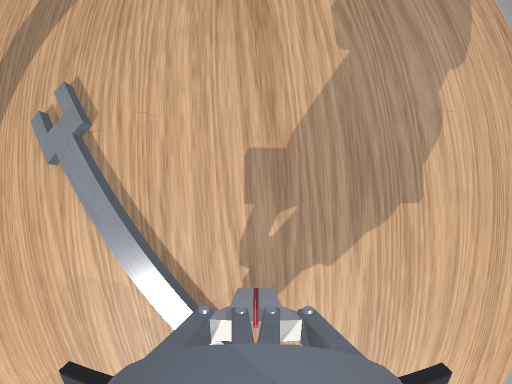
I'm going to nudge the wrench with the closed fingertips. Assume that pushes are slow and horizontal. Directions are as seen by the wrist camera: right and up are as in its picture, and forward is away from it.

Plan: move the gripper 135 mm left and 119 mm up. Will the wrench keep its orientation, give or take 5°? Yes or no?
No

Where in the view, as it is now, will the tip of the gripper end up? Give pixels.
[57, 99]
